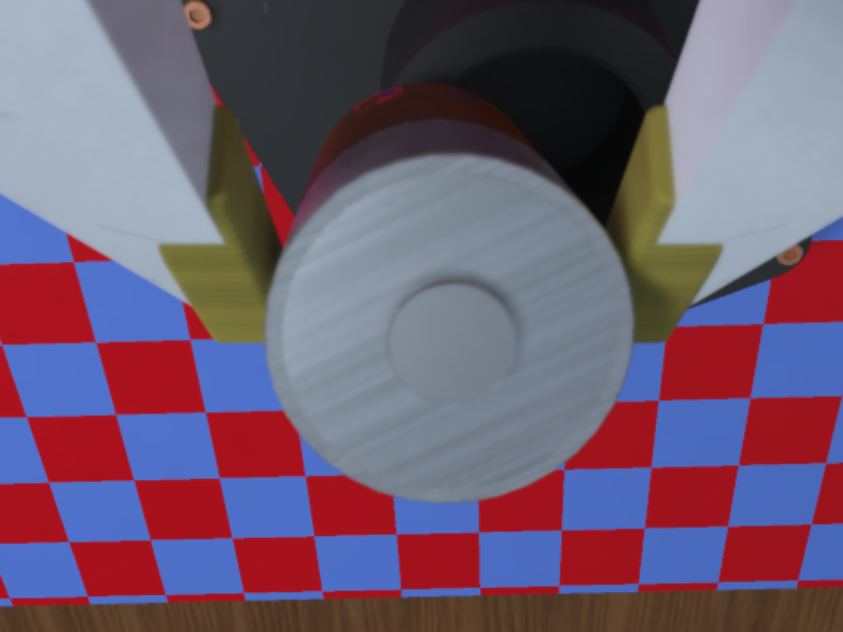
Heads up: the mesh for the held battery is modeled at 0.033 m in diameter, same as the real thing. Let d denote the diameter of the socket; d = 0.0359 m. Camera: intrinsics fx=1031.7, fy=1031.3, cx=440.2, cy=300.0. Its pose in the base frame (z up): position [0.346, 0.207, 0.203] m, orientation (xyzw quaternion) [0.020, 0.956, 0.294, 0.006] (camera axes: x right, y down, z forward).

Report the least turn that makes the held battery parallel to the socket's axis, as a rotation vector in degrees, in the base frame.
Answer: [-17, 4, 0]

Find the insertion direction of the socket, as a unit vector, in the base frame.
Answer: [0.00, 0.00, -1.00]

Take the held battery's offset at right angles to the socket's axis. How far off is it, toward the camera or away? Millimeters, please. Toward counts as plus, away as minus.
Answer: +2.3 mm

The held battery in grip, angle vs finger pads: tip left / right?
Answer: left

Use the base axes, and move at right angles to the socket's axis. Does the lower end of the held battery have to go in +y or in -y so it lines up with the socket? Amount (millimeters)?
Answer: +y, 1.5 mm

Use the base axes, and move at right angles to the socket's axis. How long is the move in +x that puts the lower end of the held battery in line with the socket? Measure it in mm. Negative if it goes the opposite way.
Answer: -17.2

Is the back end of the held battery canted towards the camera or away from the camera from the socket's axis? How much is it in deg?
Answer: towards, 16°

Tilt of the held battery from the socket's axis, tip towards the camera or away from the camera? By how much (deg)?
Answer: away, 16°
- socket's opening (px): [537, 163]
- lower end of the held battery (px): [425, 197]
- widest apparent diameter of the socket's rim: 232 px
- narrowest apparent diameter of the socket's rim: 206 px
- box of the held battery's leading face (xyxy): [311, 82, 537, 305]
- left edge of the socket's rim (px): [422, 172]
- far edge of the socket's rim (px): [540, 261]
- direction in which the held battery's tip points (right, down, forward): [-0.05, -0.30, 0.95]

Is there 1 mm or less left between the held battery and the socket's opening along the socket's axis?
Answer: no
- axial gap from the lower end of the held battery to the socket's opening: 12.4 mm
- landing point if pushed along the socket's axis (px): [426, 159]
